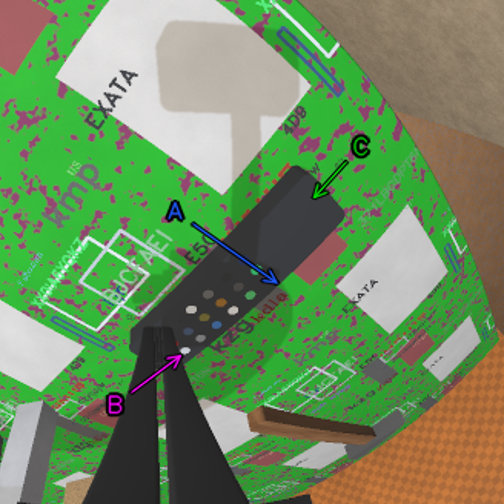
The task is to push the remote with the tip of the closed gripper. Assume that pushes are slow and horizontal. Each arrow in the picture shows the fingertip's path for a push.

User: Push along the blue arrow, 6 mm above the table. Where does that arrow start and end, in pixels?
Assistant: From (193, 224) to (276, 282)

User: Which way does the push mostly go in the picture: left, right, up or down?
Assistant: right

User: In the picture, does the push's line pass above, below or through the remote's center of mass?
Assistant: Above it

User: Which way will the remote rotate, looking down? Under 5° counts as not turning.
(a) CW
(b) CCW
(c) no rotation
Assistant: a
